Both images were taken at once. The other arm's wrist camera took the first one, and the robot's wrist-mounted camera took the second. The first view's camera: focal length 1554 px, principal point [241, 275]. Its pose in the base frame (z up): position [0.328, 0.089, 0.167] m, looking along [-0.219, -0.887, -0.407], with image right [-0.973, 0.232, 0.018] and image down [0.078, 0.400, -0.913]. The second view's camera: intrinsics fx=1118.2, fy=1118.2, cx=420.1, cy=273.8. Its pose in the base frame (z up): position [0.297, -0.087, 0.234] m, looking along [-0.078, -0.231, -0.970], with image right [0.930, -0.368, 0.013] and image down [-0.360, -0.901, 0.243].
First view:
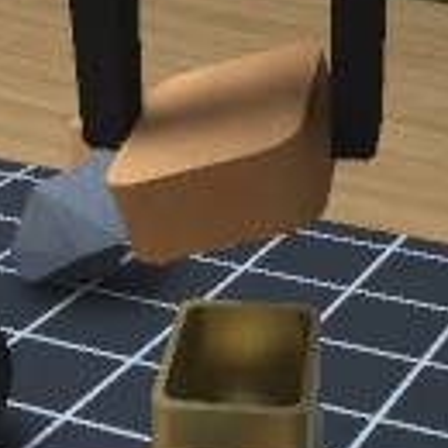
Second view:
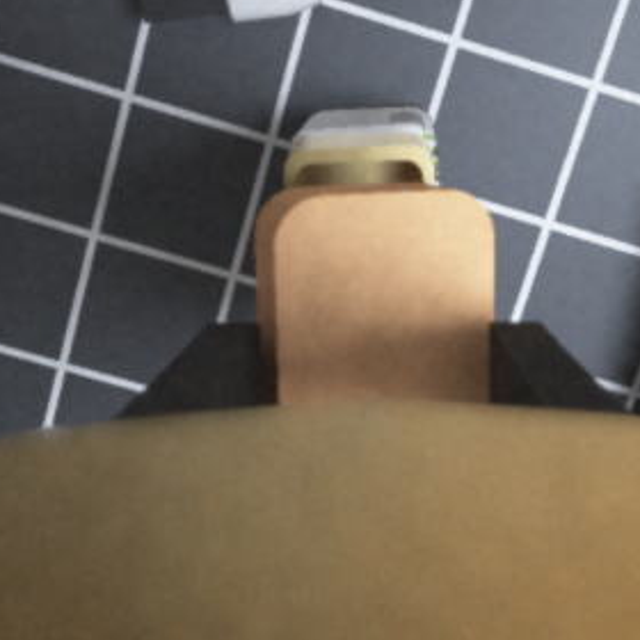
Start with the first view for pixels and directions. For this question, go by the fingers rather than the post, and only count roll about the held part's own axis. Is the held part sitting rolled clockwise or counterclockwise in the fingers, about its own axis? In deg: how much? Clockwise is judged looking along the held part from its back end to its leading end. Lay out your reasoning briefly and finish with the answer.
Across its leading end, its midline runs from [156, 206] to [337, 162]
Square in the fingers, that would run from [157, 206] to [336, 162]
So it's rolled about 1° counterclockwise
Final answer: Counterclockwise, 1°
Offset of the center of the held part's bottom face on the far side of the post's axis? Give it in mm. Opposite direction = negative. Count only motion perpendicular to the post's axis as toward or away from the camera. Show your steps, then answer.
The first view: leading end at [245, 184], post at [241, 352]
The second view: leading end at [361, 340], post at [364, 264]
Let g be the gap along the axis, d the offset away from the first view's camera, and s the offset to the right in the first view
s ≈ 0.2 mm
In the first view it looks 25.8 mm out along the axis: 0.89 g + 0.45 d = 25.8
In the second view it looks 10.7 mm out along the axis: 0.24 g + 0.93 d + 0.28 s = 10.7
Solving: g = 26.7 mm, d = 4.6 mm
Final answer: +4.6
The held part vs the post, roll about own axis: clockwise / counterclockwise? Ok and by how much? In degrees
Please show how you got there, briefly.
Across its leading end, its midline runs from [156, 206] to [337, 162]
Matched to the post, that would run from [156, 208] to [337, 160]
So it's rolled about 3° clockwise
Final answer: Clockwise, 3°
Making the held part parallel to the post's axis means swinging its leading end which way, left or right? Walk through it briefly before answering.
Leading end at [245, 184]
10 mm back along its center line: [225, 126]
If it were straight, that would be at [246, 123]
The difference has a component of 21.7 px left
At about 6.61 px/mm, that's 21.7 / 6.61 = 3.3 mm
Its back end leans asin(3.3 / 10) = 19° that way, so its leading end points right
Final answer: Left
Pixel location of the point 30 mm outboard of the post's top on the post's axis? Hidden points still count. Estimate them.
[244, 174]
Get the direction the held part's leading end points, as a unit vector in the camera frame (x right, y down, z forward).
[0.31, 0.86, 0.41]
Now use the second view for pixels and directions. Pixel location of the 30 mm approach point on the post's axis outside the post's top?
[356, 316]
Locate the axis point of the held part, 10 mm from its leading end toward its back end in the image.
[382, 356]
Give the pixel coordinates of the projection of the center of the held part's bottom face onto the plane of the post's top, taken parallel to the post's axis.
[367, 292]
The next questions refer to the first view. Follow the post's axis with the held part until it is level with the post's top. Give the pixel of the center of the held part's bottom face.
[242, 339]
